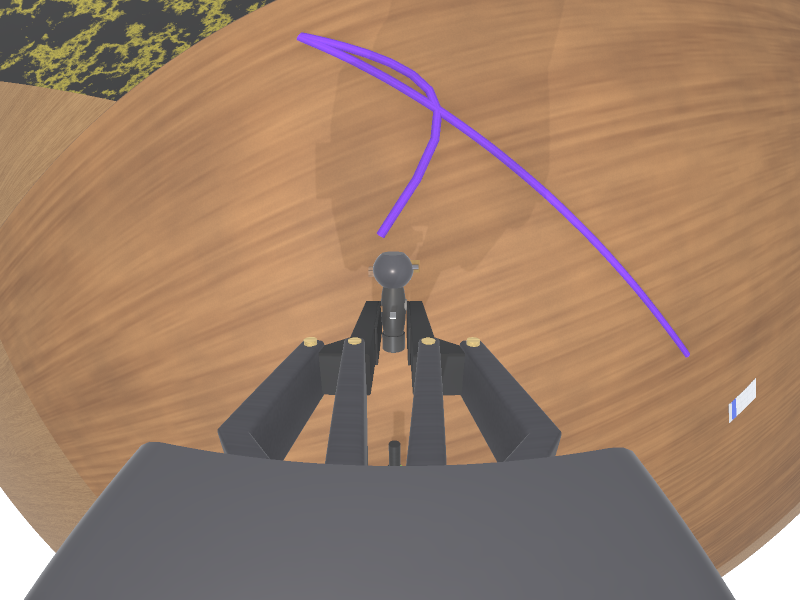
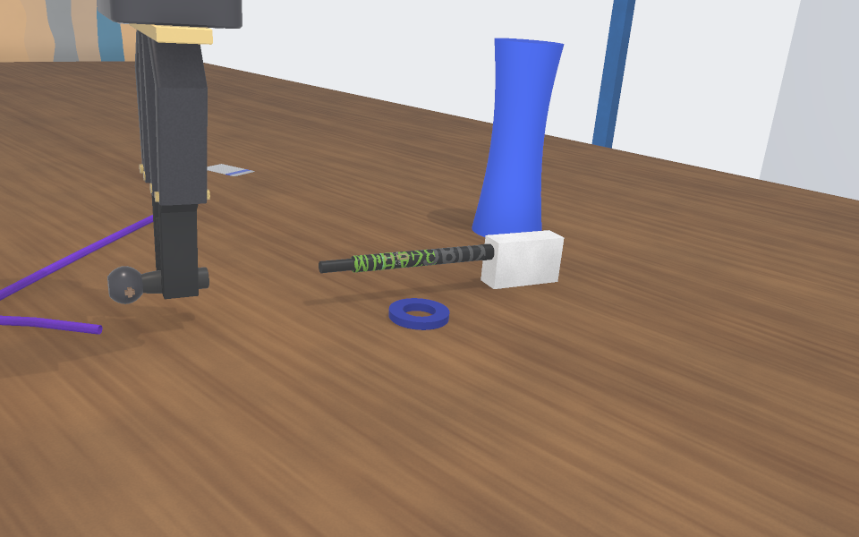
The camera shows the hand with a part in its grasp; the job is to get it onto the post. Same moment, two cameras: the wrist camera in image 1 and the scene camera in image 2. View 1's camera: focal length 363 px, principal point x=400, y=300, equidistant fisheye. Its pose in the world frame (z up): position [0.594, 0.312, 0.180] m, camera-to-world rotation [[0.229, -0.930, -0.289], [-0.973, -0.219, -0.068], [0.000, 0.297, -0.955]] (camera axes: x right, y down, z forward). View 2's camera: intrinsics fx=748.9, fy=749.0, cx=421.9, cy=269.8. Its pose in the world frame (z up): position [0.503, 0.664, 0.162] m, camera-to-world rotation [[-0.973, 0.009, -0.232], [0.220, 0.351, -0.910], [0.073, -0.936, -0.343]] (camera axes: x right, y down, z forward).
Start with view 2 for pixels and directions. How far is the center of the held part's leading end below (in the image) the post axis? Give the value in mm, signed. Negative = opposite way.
0.0
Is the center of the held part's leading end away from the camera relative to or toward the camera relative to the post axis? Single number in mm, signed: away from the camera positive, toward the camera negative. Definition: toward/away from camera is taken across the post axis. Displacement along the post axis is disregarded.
0.0
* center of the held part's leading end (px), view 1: x=393, y=348
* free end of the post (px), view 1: x=394, y=444
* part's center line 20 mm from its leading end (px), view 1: x=393, y=308
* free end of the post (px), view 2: x=320, y=267
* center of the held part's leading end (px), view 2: x=207, y=277
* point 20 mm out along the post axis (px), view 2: x=284, y=270
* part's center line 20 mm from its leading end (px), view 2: x=165, y=281
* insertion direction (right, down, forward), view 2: [0.90, -0.09, 0.43]
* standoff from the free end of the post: 59.5 mm
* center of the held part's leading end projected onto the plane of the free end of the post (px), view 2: x=320, y=267
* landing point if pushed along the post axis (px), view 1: x=394, y=444
